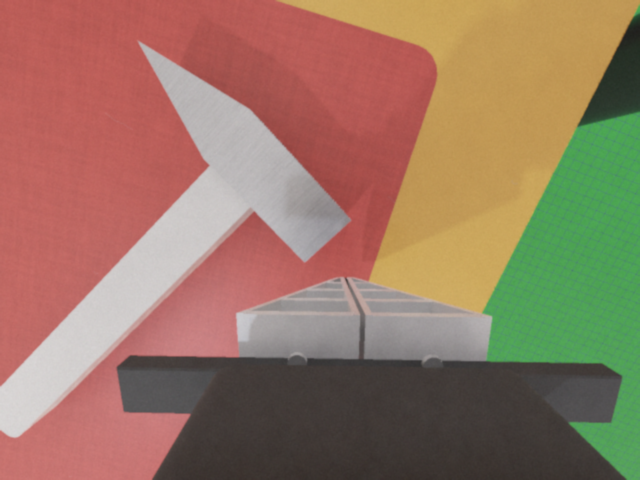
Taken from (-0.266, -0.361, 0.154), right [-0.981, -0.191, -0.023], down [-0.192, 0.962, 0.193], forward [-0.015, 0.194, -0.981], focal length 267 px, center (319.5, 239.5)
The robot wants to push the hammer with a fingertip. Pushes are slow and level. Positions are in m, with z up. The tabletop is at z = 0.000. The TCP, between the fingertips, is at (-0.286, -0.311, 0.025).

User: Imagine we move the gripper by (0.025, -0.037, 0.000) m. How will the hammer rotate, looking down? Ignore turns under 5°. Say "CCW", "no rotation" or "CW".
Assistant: CCW

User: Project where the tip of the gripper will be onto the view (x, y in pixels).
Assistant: (309, 212)

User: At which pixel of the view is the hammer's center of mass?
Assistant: (246, 185)
